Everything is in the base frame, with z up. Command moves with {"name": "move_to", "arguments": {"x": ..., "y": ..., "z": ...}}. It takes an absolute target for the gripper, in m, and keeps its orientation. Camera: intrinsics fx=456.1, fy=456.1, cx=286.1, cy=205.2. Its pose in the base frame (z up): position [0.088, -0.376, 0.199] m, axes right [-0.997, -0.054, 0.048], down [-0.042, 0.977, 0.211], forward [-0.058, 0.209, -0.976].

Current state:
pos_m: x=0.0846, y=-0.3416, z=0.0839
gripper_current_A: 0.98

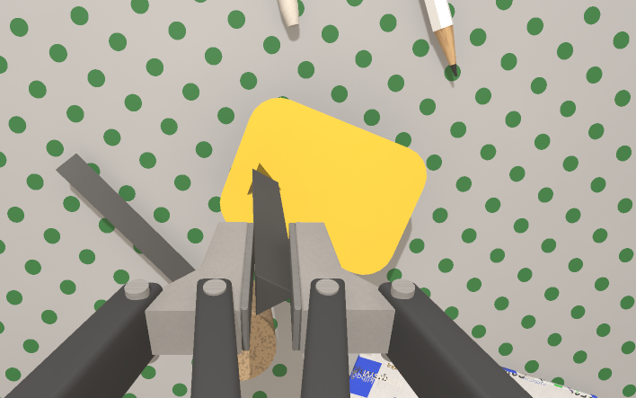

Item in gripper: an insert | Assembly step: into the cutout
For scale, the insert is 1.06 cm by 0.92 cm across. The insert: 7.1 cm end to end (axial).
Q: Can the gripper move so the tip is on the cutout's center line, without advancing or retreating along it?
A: {"name": "move_to", "arguments": {"x": 0.0840, "y": -0.3403, "z": 0.0839}}
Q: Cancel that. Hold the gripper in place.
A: {"name": "move_to", "arguments": {"x": 0.0846, "y": -0.3416, "z": 0.0839}}
